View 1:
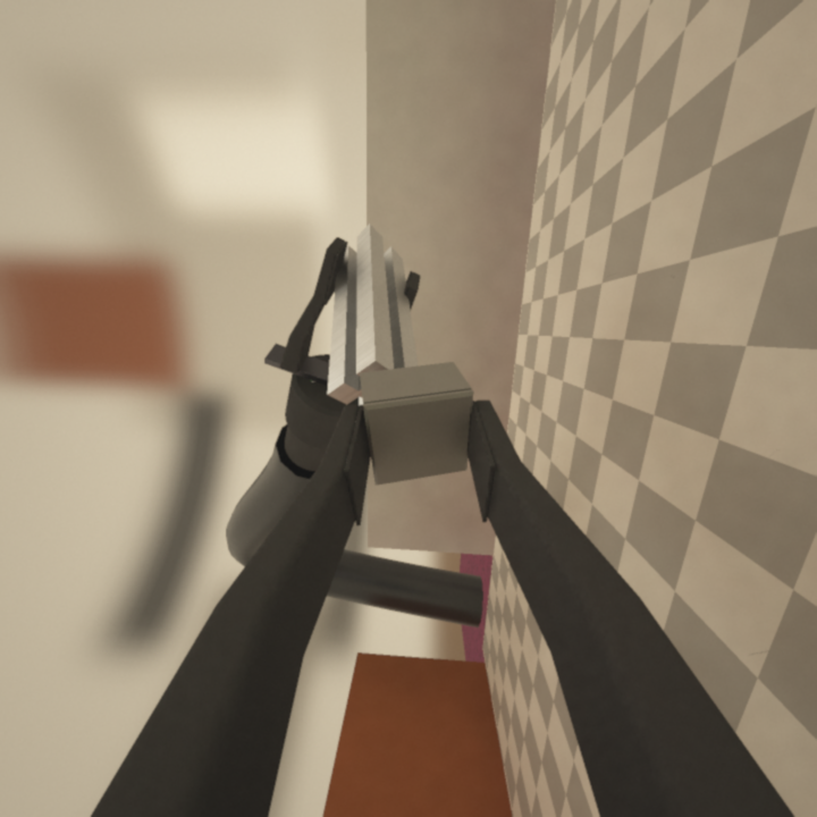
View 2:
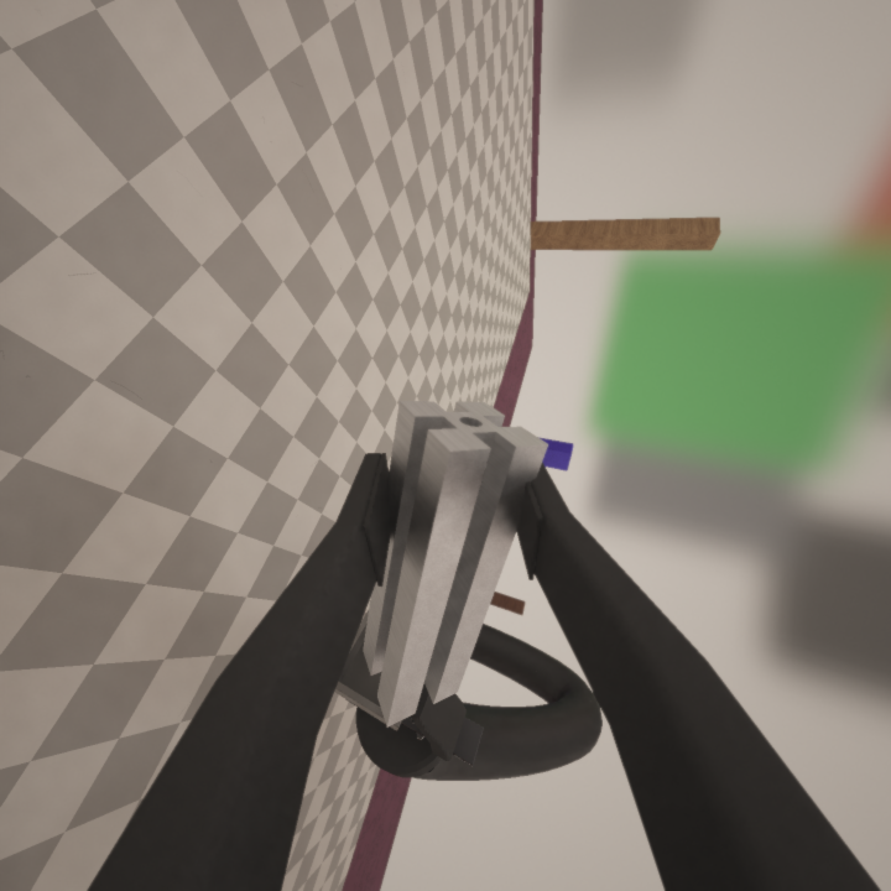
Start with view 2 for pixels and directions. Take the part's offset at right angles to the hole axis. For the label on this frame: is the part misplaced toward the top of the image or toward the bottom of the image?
Bottom

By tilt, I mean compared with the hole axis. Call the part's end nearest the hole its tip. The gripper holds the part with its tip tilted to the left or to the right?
The tip is tilted to the left.

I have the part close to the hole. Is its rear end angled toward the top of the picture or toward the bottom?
Top

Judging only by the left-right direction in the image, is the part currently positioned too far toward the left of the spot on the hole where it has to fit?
No

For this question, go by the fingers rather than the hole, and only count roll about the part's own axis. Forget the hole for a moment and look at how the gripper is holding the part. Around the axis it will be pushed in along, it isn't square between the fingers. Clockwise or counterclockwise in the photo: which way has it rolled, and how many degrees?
counterclockwise, 28.0 degrees

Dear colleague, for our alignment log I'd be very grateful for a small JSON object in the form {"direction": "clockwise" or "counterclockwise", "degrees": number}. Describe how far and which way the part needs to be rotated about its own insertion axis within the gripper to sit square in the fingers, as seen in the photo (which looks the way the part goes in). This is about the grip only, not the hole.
{"direction": "clockwise", "degrees": 28.0}

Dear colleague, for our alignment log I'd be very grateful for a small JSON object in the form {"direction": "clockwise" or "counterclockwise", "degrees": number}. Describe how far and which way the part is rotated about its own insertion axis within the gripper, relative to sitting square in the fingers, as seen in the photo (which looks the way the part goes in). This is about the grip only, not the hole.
{"direction": "counterclockwise", "degrees": 28.0}
